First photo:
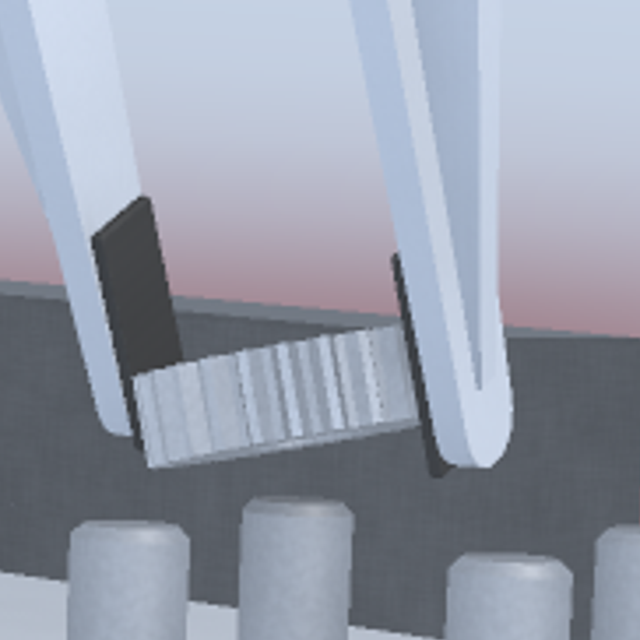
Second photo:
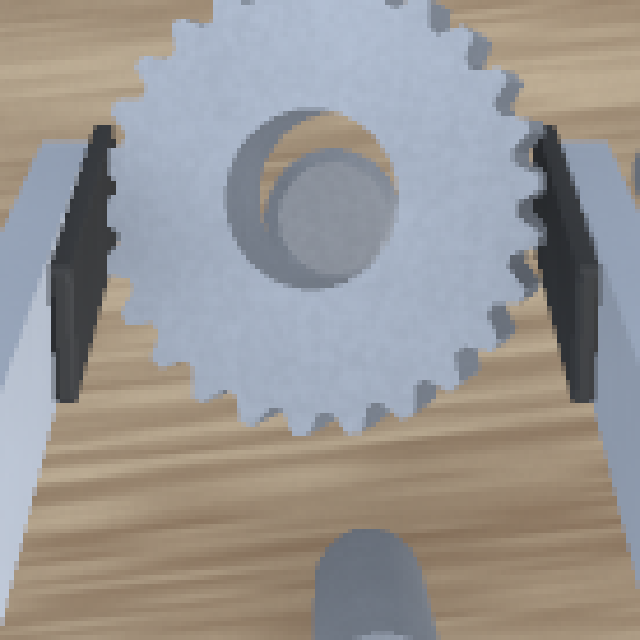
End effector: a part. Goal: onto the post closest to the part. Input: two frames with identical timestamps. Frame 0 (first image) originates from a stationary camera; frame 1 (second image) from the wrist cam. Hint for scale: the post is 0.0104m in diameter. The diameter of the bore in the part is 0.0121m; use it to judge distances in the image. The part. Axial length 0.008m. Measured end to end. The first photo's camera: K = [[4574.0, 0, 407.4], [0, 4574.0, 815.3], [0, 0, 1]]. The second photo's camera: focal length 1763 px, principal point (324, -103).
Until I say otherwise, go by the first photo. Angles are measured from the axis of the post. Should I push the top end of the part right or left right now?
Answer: Right
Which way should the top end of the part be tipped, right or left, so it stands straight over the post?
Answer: It should be tipped right.
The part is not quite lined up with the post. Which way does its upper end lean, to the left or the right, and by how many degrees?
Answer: To the left, 12°
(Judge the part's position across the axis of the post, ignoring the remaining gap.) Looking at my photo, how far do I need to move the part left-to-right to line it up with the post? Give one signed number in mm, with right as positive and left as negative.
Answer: -1.2 mm
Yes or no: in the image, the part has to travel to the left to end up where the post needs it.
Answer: Yes
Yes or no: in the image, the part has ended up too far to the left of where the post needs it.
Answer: No
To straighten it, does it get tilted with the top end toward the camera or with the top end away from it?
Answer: Top toward
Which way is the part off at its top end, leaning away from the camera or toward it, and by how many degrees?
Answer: Away from the camera, 6°
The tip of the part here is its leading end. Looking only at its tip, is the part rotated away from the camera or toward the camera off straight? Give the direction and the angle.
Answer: Toward the camera, 6°
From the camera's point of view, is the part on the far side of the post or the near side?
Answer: The far side
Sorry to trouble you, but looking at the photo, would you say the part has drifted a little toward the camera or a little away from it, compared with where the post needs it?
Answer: away
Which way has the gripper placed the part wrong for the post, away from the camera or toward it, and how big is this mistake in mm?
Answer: Away from the camera, 1.2 mm.
